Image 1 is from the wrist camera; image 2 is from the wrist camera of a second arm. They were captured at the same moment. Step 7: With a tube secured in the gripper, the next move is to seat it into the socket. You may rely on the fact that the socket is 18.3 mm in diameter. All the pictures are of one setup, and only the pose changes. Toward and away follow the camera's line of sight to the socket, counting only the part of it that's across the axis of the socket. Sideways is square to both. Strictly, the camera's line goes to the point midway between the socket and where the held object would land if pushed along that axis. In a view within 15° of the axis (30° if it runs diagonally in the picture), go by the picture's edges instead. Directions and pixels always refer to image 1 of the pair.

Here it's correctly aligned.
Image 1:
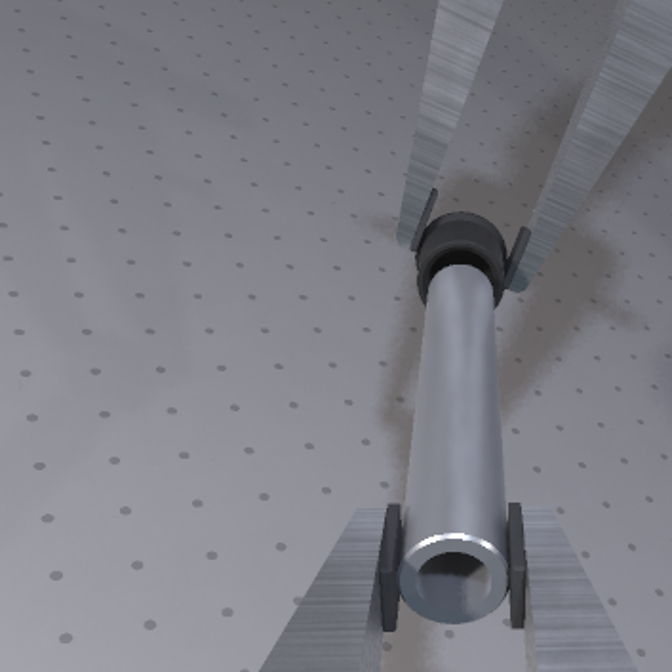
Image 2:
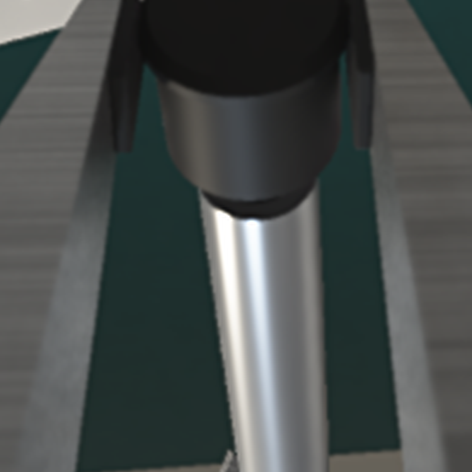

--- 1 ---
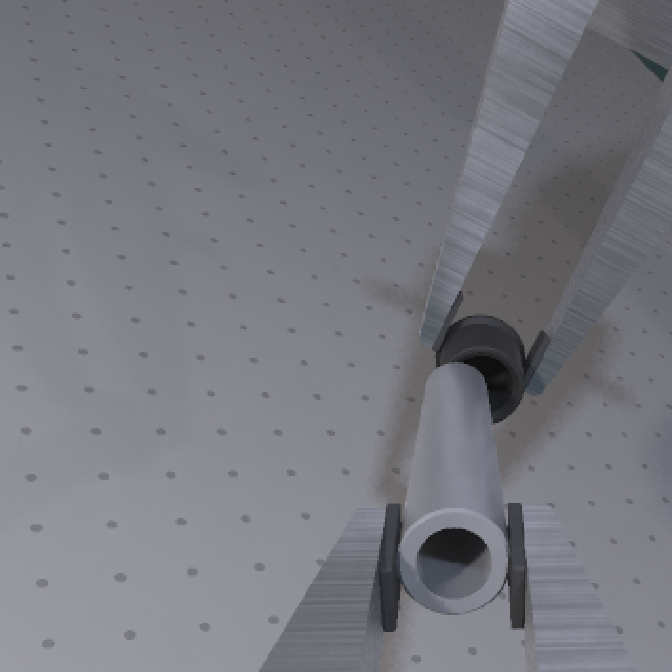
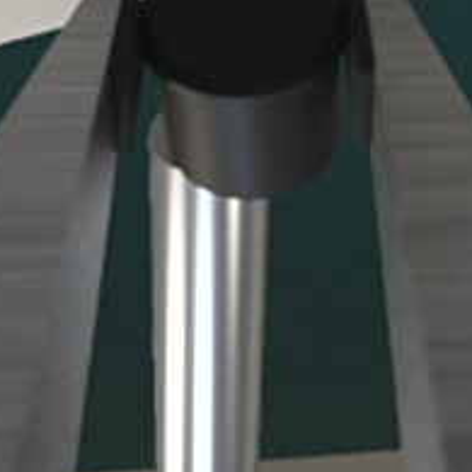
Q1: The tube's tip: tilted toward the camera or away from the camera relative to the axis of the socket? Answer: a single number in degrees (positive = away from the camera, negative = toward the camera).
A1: 11.9
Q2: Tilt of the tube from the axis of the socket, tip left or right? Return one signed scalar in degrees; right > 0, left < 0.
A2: -0.6
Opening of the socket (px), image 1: [481, 387]
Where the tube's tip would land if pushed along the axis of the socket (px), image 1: [456, 386]

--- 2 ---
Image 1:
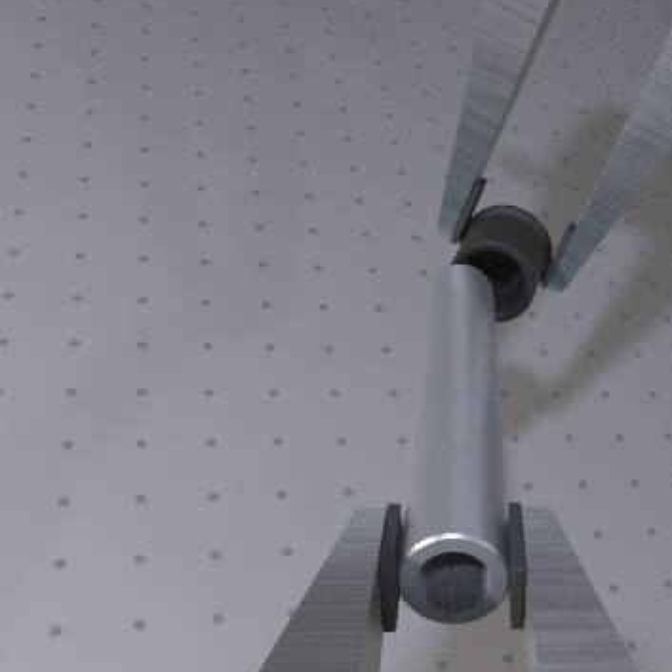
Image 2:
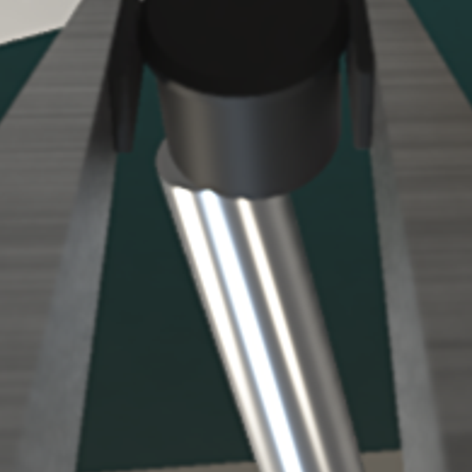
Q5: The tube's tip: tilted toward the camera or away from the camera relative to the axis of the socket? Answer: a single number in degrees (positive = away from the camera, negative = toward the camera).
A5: 10.7
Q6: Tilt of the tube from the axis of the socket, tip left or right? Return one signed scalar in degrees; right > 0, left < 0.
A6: -8.8
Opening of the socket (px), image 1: [491, 283]
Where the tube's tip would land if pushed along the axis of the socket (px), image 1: [467, 282]

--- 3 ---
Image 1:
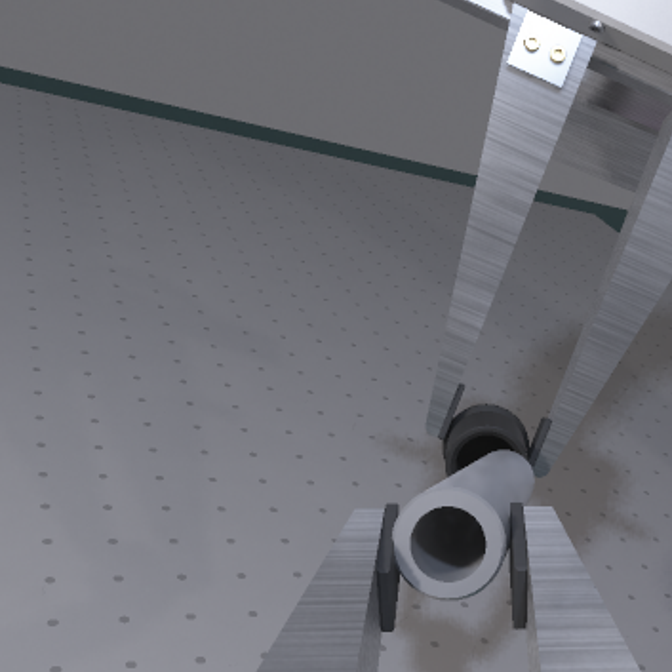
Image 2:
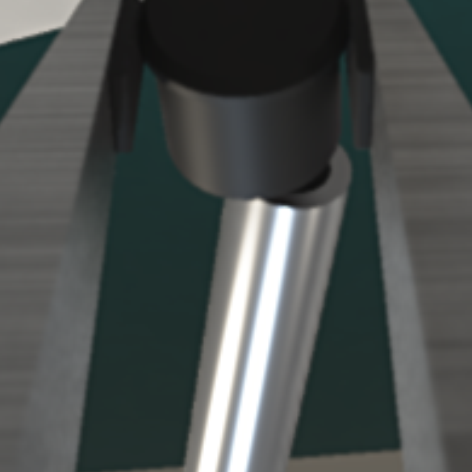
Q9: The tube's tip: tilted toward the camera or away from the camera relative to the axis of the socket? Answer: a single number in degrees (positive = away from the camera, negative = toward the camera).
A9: 13.0
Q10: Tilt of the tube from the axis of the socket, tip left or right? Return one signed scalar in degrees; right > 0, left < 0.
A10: 4.8
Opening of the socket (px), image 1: [487, 466]
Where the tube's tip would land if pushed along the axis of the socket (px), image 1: [502, 472]

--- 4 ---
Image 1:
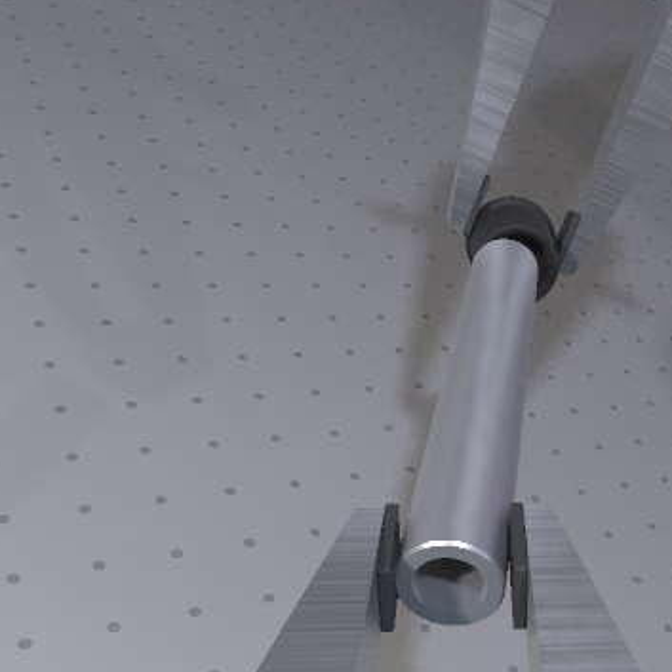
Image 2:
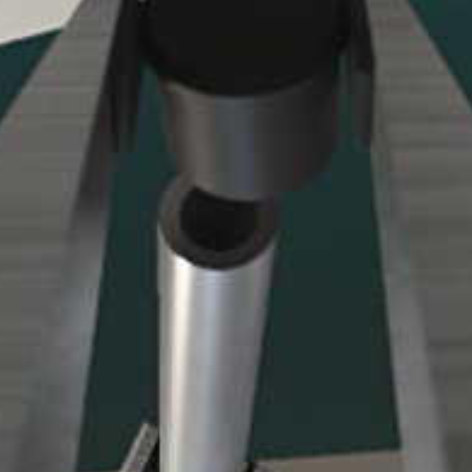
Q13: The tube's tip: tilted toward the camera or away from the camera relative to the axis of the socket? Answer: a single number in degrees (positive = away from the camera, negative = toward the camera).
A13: -1.2
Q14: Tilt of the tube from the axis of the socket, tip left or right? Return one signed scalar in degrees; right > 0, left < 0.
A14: 8.7
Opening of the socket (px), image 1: [516, 267]
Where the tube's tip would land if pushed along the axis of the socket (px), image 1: [500, 250]

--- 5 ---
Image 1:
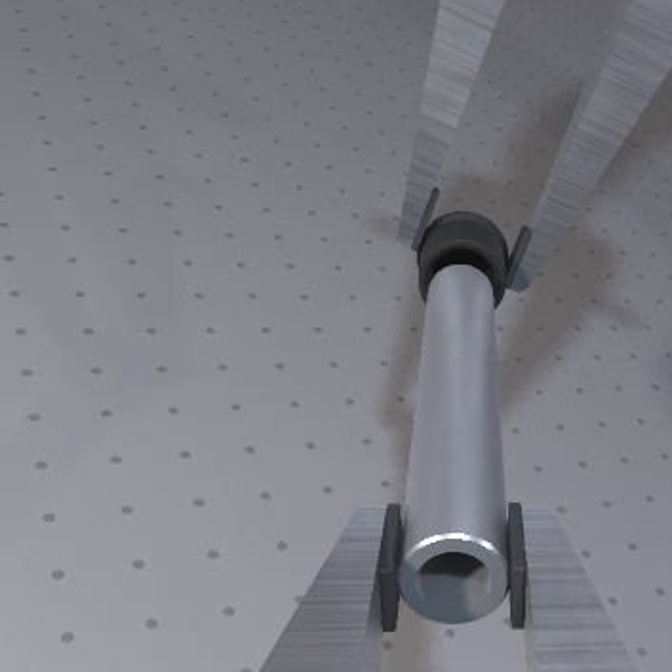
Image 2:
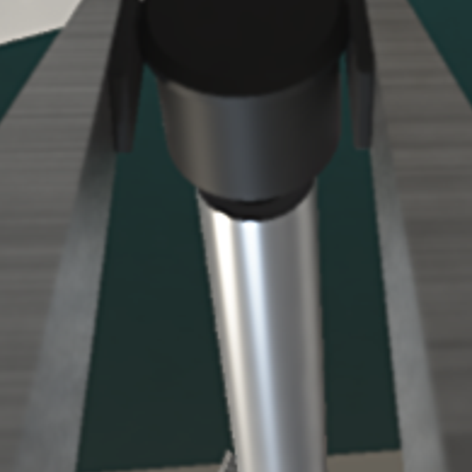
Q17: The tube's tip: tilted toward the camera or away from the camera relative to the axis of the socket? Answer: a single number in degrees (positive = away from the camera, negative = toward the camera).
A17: 0.0
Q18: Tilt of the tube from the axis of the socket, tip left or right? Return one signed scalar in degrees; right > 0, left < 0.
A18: 0.0
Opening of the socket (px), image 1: [462, 283]
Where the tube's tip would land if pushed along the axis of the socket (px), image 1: [461, 283]
